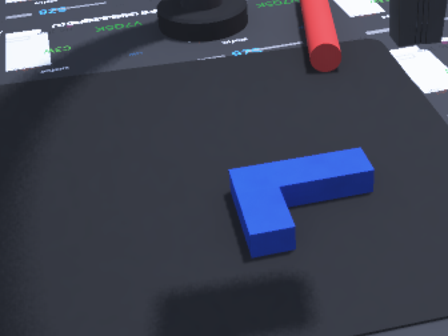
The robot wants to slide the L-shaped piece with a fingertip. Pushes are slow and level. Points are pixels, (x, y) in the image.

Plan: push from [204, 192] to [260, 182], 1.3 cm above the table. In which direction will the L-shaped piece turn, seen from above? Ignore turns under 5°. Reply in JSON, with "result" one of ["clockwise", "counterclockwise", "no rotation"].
{"result": "clockwise"}

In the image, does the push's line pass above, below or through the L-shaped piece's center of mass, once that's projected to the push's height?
Above it

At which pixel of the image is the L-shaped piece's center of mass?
[291, 192]
